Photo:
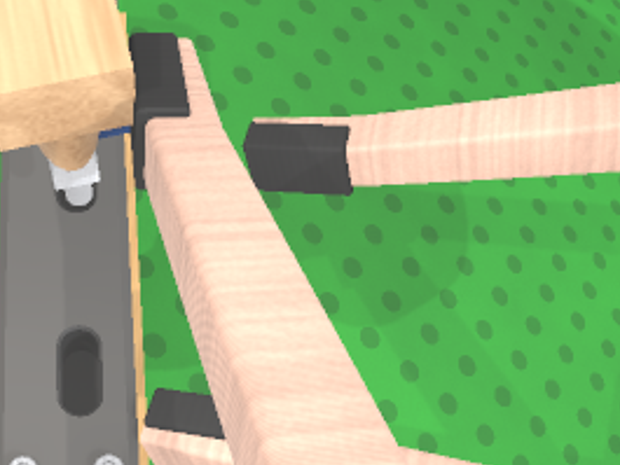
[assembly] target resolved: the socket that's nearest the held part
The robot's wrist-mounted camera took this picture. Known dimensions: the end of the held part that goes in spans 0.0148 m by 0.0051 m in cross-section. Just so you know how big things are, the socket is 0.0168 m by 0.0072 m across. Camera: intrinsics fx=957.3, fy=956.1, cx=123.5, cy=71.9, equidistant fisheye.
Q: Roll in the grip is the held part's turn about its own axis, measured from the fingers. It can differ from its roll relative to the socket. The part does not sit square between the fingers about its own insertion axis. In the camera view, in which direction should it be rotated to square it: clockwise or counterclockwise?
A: Clockwise
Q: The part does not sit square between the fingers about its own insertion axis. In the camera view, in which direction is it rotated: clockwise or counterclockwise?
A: Counterclockwise
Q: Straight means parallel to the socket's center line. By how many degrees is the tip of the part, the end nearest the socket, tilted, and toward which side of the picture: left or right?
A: 4° to the right
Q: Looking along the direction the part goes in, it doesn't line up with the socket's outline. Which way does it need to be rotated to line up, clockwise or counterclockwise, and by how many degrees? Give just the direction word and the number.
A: clockwise 10
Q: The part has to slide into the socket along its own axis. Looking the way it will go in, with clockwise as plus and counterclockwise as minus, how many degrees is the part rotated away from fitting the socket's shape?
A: -10°
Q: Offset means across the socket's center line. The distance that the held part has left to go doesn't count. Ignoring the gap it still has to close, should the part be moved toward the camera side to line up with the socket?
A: No
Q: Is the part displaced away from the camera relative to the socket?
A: No
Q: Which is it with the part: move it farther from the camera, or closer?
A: Move it farther from the camera, 6.2 mm.
